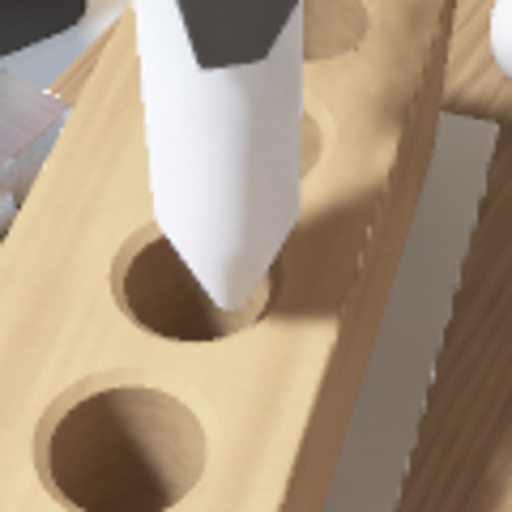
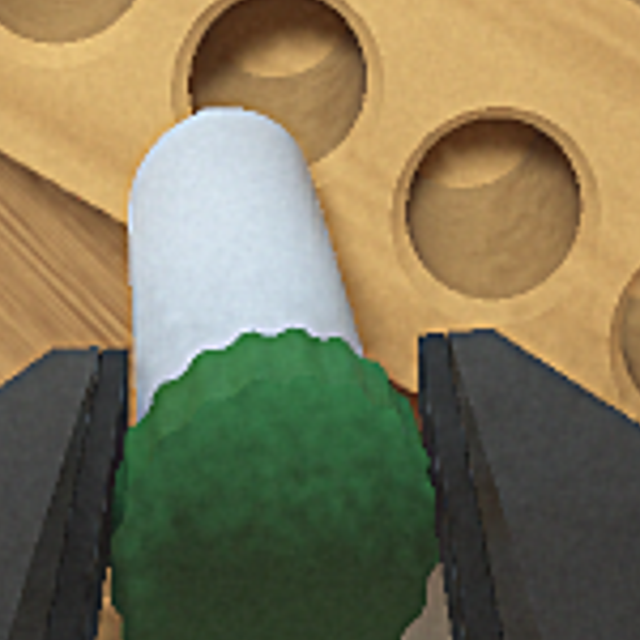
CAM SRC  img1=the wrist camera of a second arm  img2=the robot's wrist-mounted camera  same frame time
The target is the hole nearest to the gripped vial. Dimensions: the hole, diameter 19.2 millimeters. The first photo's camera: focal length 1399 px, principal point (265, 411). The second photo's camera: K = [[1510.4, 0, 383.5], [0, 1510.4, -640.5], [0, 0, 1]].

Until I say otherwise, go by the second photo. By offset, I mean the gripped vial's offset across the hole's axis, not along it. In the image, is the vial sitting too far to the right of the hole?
No
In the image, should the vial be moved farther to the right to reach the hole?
Yes
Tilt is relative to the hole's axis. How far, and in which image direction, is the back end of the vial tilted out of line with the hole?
6° to the right
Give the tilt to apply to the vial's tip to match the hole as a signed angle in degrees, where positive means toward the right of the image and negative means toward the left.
+6°
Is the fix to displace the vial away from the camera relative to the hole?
No
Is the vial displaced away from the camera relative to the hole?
Yes
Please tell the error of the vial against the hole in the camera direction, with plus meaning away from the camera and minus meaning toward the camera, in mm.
+3.2 mm
